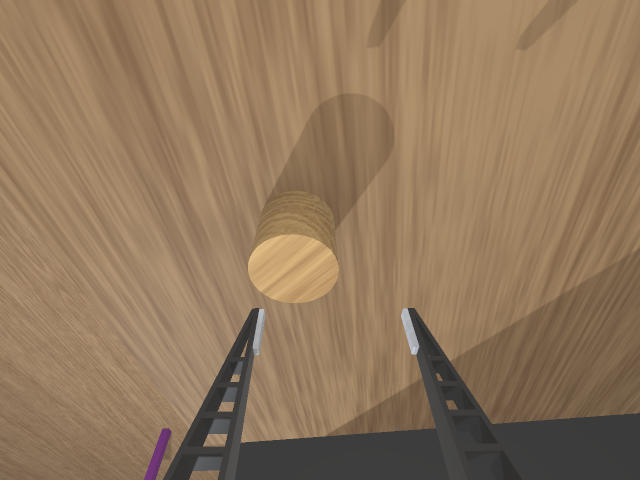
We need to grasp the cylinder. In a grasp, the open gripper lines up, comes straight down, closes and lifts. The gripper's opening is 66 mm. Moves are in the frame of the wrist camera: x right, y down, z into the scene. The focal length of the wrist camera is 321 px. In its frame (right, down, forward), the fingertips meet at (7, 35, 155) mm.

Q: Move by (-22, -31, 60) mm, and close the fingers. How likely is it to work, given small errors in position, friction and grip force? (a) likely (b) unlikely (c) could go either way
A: a

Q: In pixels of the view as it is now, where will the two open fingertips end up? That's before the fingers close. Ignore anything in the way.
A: (247, 245) and (345, 245)

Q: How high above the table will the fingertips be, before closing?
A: 20 mm

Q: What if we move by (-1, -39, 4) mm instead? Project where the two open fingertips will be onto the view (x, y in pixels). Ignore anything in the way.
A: (265, 232) and (398, 232)

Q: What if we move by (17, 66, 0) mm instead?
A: (301, 450) and (437, 449)

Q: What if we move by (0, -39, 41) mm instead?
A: (276, 232) and (384, 232)

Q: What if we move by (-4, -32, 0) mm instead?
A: (257, 246) and (394, 246)
